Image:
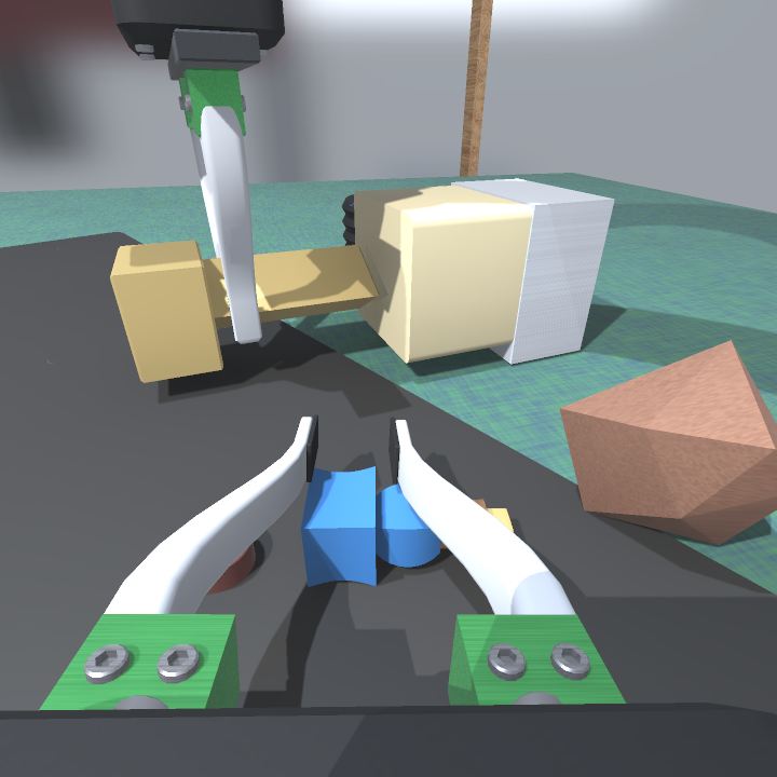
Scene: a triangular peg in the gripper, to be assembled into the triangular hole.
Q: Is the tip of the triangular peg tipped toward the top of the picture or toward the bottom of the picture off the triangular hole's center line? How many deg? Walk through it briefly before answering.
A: Tip at (367, 283)
50 mm back along its center line: (259, 296)
If it were straight, that would be at (259, 296)
The difference has a component of 0.0 px toward the top of the picture
At about 2.36 px/mm, that's 0.0 / 2.36 = 0.0 mm
Its tail end leans asin(0.0 / 50) = 0° that way
Answer: 0 degrees

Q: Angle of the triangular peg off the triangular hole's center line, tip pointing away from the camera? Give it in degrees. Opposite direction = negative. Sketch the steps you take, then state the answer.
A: If it were straight, the triangular peg would be seen about 71° from end-on
It's seen about 71° from end-on
Its tail end leans 71 - 71 = 0°
Answer: 0

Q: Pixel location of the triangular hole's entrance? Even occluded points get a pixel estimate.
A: (373, 282)

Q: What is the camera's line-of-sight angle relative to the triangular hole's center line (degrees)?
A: 71 degrees

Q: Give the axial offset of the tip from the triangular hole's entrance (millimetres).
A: 3.1 mm

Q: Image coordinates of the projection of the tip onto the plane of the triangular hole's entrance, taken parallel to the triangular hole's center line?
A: (373, 282)
